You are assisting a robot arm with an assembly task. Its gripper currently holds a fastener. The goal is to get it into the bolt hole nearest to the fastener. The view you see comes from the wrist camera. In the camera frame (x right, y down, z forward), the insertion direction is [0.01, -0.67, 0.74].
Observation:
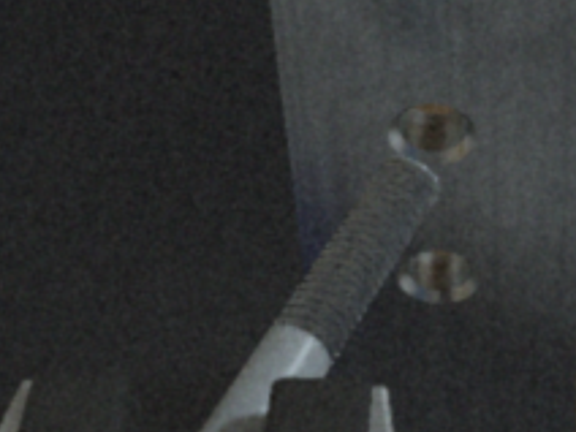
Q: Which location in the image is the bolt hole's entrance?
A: x=432, y=134
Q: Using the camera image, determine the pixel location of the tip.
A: x=411, y=178
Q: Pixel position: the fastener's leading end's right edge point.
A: x=440, y=190
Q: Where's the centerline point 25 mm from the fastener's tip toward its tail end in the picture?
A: x=267, y=397
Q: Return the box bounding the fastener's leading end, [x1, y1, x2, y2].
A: [383, 154, 440, 201]
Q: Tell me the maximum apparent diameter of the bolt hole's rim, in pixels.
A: 69 px
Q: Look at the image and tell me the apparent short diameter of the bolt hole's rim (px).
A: 47 px
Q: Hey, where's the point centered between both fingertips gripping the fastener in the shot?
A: x=211, y=423
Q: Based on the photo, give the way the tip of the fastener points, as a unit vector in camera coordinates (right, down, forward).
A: [0.41, -0.63, 0.66]
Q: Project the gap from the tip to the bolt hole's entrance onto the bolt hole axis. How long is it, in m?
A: 0.009 m
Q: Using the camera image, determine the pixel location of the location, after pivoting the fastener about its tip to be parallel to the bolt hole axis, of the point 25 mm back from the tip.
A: x=390, y=415
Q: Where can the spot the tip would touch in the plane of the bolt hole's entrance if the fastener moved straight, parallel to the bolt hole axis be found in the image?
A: x=418, y=103
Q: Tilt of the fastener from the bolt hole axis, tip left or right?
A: right
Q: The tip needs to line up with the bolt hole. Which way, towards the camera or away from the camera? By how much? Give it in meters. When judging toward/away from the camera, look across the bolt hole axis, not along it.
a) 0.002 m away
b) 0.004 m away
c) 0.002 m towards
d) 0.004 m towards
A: b
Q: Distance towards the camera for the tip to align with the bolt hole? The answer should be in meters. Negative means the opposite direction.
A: -0.004
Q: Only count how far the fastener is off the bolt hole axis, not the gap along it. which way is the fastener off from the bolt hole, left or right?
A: left
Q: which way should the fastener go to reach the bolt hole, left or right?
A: right
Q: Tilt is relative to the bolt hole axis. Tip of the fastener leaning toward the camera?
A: Yes
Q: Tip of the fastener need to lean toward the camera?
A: No
